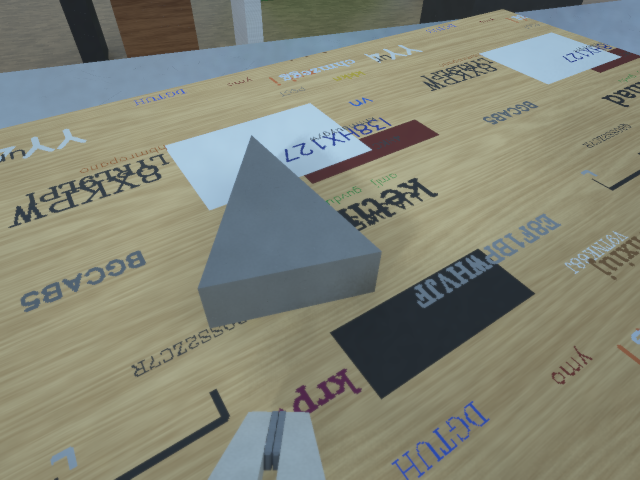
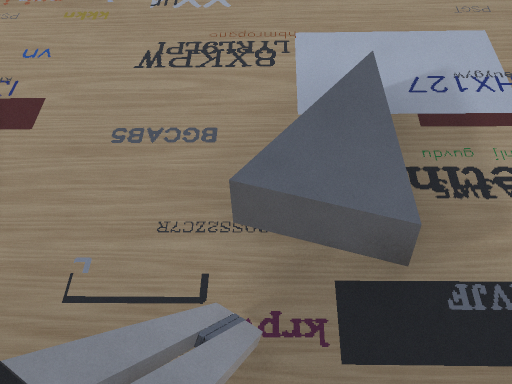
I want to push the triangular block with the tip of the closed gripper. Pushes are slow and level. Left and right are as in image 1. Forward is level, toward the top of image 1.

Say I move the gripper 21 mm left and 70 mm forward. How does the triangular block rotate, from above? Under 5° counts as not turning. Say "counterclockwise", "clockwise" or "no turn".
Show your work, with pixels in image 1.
The push goes from (279, 418) to (239, 245).
In image 1, it goes mostly up.
The center of mass is at (277, 234). Projected to the push's height, it's at (278, 243).
The push's line passes left of the center of mass.
Pushing up, left of the center of mass, turns it clockwise.
Answer: clockwise

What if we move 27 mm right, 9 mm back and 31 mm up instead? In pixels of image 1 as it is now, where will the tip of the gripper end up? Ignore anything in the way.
(390, 404)

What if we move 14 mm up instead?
(276, 396)

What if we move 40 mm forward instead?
(287, 304)

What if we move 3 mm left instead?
(268, 418)
